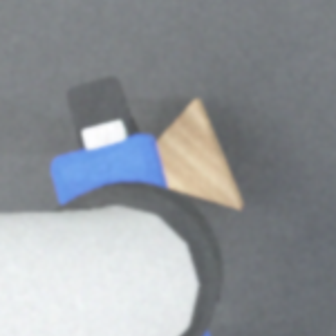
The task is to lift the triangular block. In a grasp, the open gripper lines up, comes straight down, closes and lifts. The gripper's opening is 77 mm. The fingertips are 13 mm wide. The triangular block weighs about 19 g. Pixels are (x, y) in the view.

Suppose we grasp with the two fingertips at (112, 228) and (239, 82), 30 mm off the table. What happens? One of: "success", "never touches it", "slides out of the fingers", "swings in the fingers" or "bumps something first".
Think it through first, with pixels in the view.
Way in: clear.
The fingers overlap it by 8 mm from their tips.
Width at the pads: 35 mm
Once gripped, the pads press on it about 25° from head-on.
Weight: about 19 g
Center of mass: (190, 159), 6 mm horizontally from the middle of where it's gripped
The pads can hold that.
Answer: success
